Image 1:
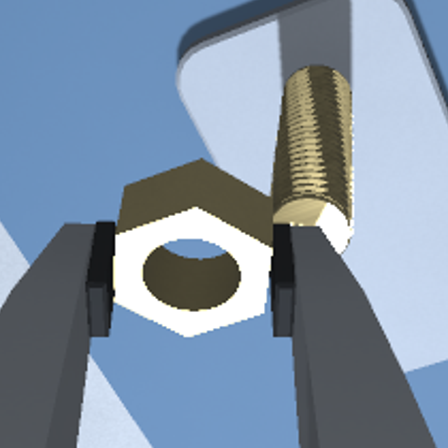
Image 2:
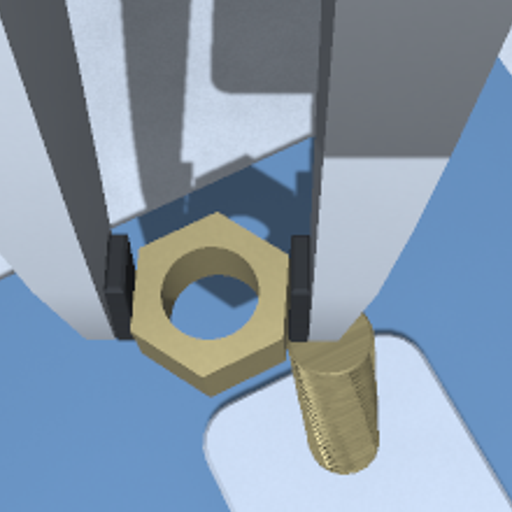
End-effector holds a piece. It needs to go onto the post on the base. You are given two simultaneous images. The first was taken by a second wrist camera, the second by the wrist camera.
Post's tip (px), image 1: (309, 232)
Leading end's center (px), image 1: (197, 223)
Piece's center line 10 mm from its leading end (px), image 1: (191, 274)
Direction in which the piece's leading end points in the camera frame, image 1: [-0.02, -0.65, 0.76]
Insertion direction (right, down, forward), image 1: [0.02, -0.55, 0.84]
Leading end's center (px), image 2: (217, 318)
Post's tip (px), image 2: (329, 335)
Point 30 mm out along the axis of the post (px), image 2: (314, 224)
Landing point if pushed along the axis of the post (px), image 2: (220, 326)
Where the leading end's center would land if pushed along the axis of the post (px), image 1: (199, 213)

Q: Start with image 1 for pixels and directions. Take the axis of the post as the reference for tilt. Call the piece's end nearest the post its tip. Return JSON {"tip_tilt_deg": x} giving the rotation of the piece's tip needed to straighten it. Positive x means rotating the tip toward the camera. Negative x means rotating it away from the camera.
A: {"tip_tilt_deg": -7}

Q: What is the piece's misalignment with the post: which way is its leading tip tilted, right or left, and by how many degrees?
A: Left, 3 degrees

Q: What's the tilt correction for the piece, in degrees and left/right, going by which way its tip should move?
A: 3° right

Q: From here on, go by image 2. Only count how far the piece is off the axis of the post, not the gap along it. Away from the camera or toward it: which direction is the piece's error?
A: Away from the camera.

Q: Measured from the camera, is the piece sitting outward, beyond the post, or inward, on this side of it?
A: Outward

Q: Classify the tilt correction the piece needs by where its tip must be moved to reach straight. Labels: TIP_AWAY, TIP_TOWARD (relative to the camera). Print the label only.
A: TIP_TOWARD

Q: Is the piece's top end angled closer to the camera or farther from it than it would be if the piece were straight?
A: It's angled closer to the camera.
